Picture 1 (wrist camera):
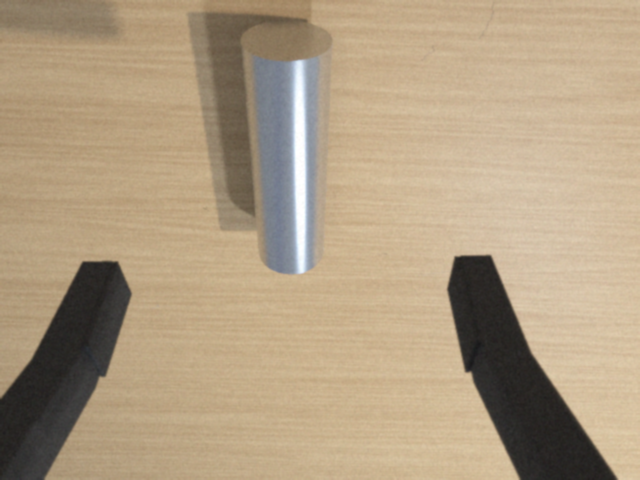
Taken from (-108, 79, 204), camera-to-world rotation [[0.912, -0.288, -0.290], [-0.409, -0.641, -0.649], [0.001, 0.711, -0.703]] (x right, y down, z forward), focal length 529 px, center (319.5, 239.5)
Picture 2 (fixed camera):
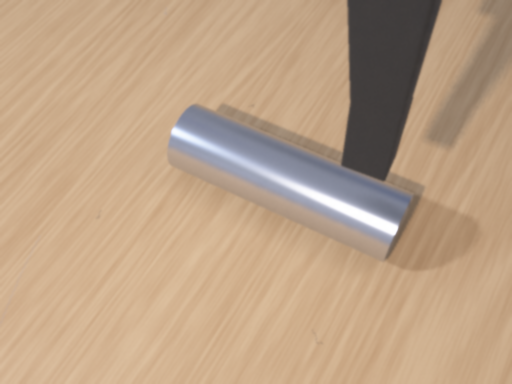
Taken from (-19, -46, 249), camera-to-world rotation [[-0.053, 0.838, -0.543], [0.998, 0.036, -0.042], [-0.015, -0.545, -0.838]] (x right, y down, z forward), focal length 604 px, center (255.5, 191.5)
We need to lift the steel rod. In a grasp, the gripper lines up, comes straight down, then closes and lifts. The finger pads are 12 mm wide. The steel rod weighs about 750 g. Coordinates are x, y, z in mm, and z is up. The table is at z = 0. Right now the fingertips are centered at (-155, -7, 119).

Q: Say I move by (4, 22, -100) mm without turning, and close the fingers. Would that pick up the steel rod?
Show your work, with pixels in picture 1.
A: Open fingertips: (167, 18) and (394, 13)
Their height above the table: 19 mm
Way in: clear.
Between the pads: nothing. They close 2 mm to the side of it.
Answer: No

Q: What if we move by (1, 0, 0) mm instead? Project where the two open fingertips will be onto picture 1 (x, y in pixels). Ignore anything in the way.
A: (127, 276) and (452, 271)

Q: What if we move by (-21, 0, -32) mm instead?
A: (96, 215) and (361, 211)

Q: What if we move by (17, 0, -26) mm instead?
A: (202, 186) and (496, 180)

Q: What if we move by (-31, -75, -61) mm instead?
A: (216, 292) and (399, 289)

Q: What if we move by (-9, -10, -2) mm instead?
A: (122, 303) and (423, 298)

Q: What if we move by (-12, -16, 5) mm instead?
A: (123, 340) and (422, 336)

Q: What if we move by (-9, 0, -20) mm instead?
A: (117, 230) and (403, 225)

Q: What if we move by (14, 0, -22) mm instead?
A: (189, 199) and (487, 194)
